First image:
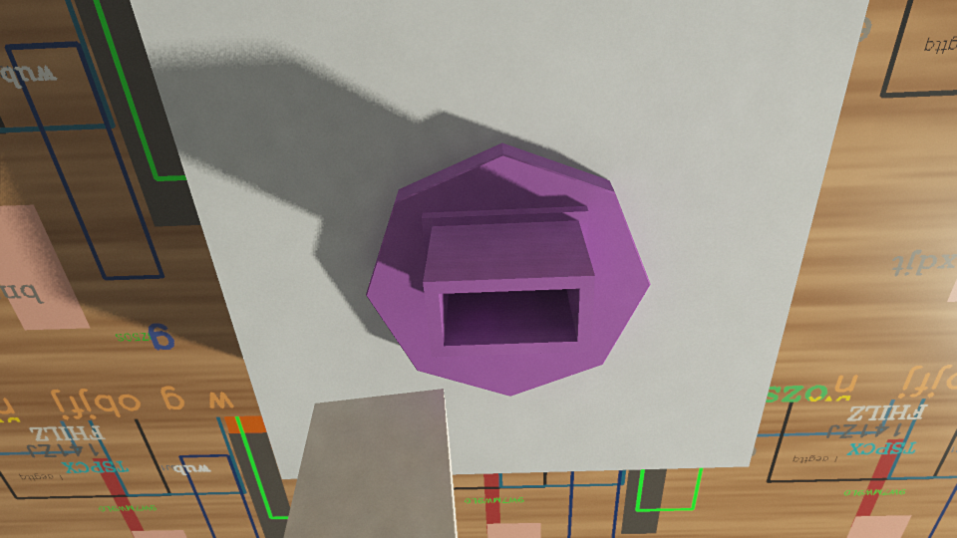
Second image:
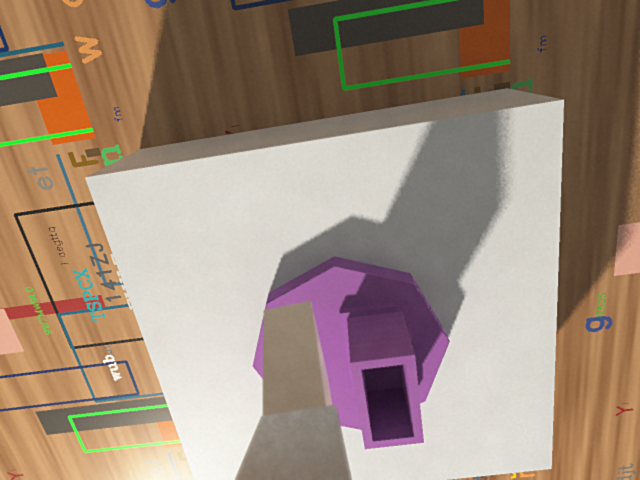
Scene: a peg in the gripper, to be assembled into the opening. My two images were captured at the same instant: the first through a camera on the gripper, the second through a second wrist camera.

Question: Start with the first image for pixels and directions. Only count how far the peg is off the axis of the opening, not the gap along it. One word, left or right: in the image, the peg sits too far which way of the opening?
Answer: left
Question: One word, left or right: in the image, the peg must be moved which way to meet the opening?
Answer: right
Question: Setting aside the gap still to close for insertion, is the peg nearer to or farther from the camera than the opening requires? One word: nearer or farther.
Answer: farther
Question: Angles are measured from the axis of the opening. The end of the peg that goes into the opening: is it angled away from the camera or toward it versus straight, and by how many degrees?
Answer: Away from the camera, 7°
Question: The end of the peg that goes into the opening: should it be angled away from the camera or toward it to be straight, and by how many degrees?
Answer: Toward the camera, 7°
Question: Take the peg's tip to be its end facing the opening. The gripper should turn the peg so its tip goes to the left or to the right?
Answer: So the tip goes to the right.
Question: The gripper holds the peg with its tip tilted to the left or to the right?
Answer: The tip is tilted to the left.
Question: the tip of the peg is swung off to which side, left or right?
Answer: left
